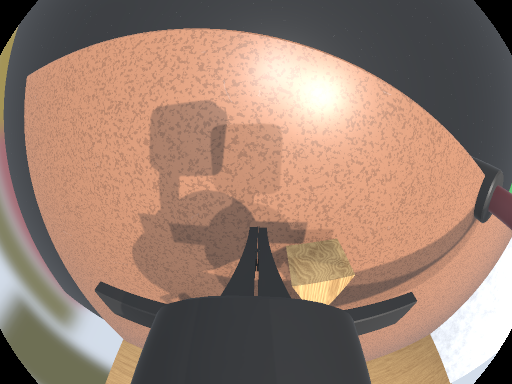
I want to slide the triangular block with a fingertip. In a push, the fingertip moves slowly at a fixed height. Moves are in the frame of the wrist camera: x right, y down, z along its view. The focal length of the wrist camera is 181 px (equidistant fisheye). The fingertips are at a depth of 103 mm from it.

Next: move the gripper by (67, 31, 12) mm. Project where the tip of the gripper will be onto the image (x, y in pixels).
(347, 265)

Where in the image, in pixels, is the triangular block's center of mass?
(316, 275)

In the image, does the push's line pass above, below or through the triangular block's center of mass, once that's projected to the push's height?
Above it

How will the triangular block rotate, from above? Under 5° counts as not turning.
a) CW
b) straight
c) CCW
a
